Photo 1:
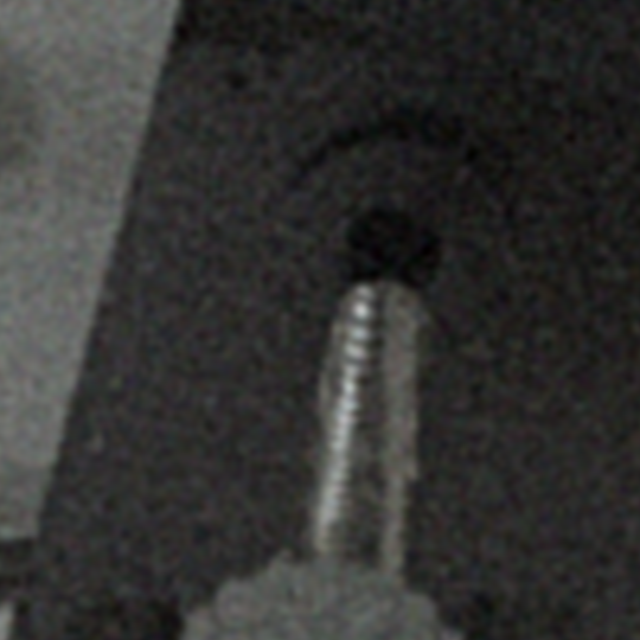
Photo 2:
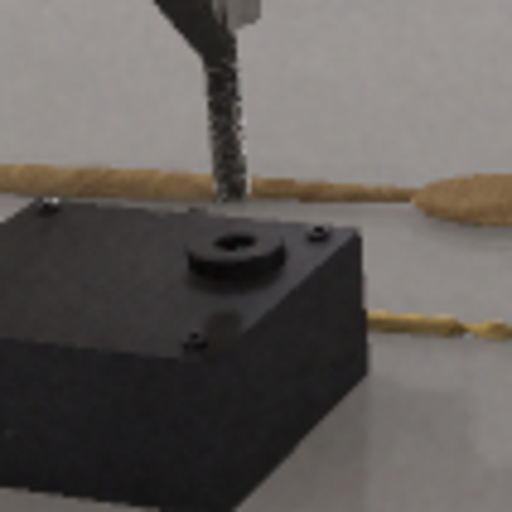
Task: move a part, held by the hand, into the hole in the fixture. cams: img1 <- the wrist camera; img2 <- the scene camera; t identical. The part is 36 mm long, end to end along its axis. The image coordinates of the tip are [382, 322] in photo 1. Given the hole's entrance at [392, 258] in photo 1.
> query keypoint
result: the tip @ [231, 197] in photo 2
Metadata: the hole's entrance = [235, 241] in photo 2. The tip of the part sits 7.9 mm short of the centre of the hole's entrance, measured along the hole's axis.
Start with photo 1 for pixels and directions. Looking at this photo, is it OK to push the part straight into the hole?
Yes. It's lined up and straight, so slide it straight in.
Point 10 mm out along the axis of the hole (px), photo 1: [379, 340]
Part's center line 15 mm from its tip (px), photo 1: [357, 473]
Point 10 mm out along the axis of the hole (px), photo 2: [230, 185]
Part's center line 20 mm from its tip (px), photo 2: [222, 82]
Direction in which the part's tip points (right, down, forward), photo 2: [0.07, 0.93, 0.35]
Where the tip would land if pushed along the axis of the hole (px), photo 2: [235, 241]
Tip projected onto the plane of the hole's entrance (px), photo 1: [392, 258]
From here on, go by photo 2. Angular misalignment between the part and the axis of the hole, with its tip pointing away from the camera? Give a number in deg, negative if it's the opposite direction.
0
